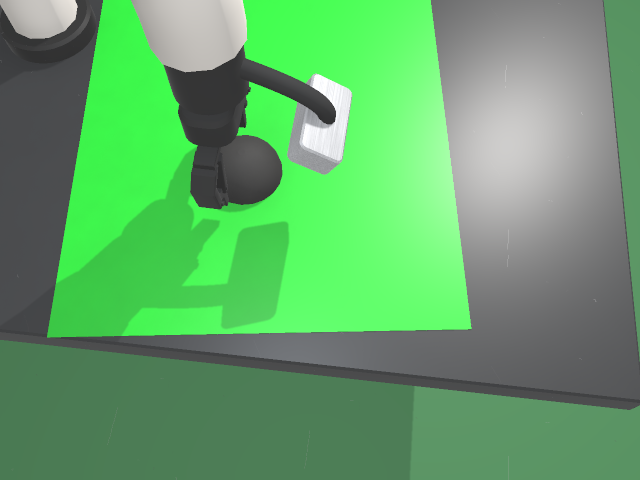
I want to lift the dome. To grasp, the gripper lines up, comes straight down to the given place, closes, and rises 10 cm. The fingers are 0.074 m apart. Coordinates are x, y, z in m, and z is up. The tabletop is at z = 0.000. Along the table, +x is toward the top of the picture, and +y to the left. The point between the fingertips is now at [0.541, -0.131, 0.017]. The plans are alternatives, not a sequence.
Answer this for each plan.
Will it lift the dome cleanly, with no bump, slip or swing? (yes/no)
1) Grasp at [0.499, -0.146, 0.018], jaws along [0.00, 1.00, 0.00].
no
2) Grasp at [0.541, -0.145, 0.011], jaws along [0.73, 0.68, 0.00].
yes
